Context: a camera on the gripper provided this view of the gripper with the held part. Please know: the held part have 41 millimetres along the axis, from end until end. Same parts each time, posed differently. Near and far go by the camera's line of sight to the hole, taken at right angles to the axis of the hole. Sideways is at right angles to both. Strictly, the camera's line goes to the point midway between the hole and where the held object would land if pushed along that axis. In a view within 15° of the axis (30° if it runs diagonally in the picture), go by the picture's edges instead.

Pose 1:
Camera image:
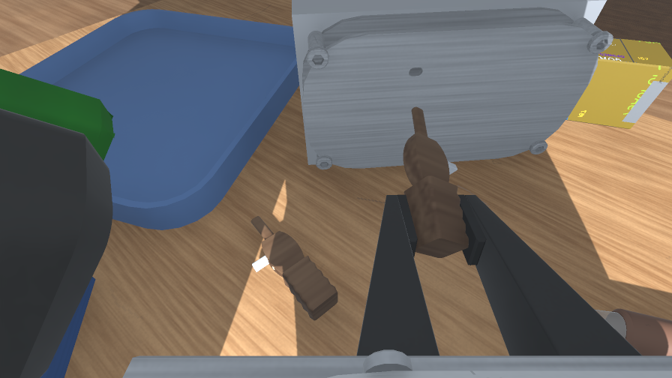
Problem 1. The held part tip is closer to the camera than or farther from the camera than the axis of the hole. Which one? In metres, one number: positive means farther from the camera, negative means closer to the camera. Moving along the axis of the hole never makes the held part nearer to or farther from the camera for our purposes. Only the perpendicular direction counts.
+0.001
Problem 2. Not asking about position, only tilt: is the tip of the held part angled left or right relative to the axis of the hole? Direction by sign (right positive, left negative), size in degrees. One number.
+9.0
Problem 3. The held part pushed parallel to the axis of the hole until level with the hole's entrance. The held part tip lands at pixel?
[405, 81]

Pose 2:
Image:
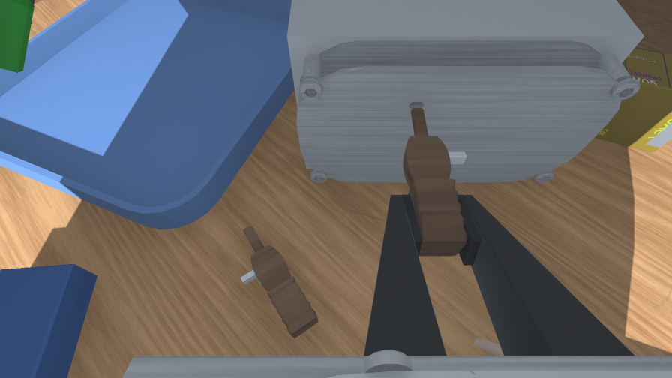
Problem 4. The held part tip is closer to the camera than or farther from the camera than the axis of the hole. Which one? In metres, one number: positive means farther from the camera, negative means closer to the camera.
0.000
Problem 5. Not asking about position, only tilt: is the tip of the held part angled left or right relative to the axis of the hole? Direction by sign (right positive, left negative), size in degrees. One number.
0.0
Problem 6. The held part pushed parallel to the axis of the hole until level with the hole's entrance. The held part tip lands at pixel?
[416, 105]
